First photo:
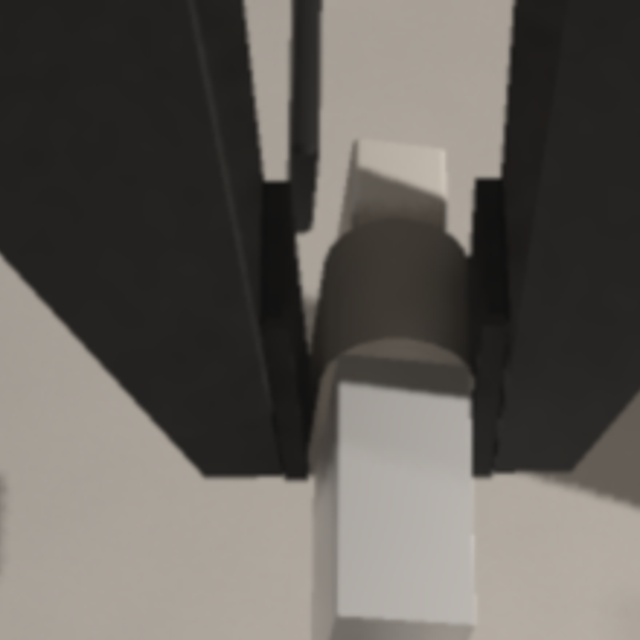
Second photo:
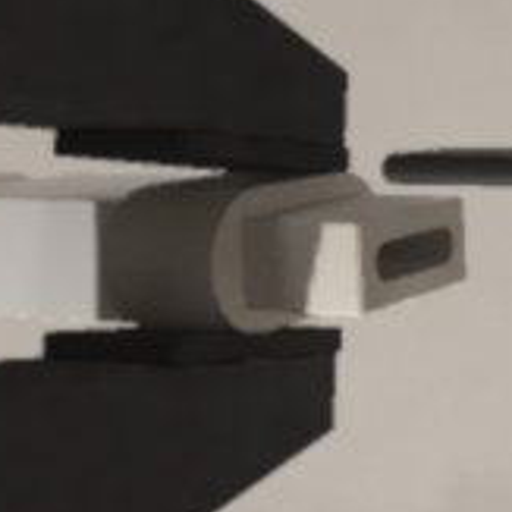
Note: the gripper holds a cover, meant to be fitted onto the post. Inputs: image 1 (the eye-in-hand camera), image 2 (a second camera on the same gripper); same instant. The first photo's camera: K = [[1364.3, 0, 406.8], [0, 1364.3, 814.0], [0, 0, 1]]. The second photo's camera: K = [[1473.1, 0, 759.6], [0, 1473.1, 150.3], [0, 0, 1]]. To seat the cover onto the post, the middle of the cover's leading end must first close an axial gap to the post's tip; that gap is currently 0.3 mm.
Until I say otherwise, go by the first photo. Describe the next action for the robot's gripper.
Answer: Roll the cover 2° counterclockwise, as seen from its rear end. Shift the cover 7 mm left and 1 mm closer to the camera. Then slide it straight on.
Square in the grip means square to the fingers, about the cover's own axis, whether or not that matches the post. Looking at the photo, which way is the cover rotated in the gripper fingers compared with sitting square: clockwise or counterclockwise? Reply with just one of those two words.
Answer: clockwise
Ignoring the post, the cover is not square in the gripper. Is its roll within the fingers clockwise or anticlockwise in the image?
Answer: Clockwise
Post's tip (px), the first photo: x=302, y=195
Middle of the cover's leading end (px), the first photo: x=385, y=210
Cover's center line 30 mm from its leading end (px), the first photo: x=386, y=518
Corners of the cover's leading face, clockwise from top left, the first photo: x=353, y=135, x=446, y=146, x=413, y=277, x=331, y=268
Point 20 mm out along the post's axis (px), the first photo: x=298, y=396
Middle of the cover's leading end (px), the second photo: x=416, y=253
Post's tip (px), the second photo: x=414, y=165
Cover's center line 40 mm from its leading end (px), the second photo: x=33, y=239
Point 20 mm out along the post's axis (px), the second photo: x=211, y=162
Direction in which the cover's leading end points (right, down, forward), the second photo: [0.94, 0.01, -0.33]
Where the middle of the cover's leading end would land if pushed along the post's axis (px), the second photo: x=419, y=253
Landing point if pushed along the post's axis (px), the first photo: x=385, y=207
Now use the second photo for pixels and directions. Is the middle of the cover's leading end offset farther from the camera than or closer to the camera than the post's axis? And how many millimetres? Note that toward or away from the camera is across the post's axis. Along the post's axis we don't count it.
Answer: Farther, 1 mm
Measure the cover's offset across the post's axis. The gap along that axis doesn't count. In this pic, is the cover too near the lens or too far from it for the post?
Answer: Too far
